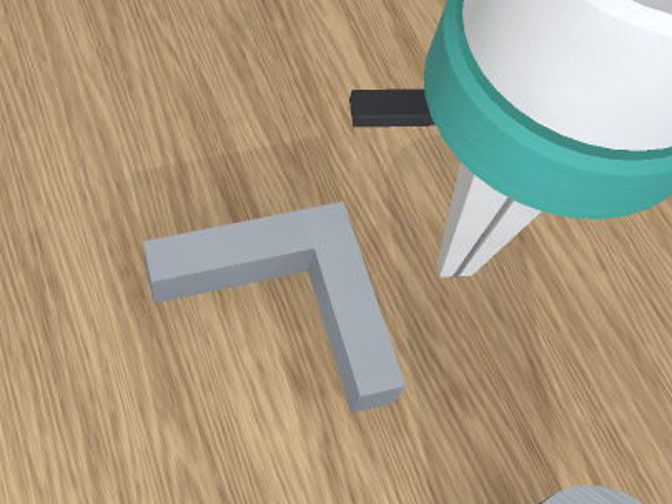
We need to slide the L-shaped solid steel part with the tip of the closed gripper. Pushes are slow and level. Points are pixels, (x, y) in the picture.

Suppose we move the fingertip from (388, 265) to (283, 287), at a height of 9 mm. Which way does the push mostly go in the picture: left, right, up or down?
left

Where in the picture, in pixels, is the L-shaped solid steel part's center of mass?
(291, 282)

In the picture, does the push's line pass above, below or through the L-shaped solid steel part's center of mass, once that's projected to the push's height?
Through it

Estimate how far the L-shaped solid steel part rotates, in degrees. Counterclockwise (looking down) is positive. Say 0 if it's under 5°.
0
